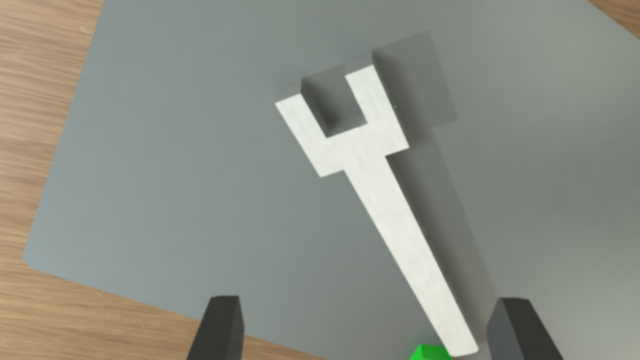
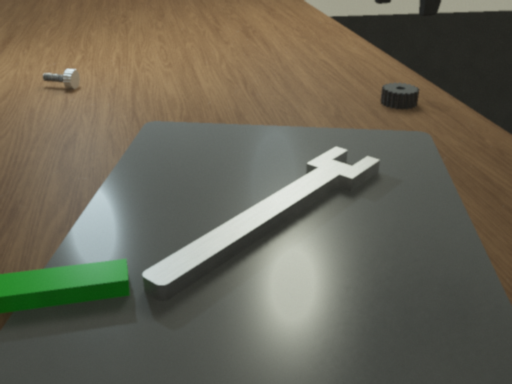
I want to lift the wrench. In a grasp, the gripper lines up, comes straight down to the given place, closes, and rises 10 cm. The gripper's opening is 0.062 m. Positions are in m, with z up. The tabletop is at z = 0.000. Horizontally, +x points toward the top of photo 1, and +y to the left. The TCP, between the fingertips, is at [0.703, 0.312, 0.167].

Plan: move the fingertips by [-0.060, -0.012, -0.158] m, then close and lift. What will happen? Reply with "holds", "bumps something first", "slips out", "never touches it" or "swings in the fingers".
bumps something first

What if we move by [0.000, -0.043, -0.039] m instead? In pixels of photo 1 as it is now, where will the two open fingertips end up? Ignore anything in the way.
[397, 199] and [601, 200]

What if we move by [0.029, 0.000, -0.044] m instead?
[249, 111] and [477, 113]

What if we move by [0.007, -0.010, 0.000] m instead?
[278, 295] and [538, 297]

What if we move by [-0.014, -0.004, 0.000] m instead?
[263, 339] and [497, 341]

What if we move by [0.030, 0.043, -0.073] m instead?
[122, 54] and [320, 55]

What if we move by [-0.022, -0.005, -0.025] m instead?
[275, 280] and [472, 281]
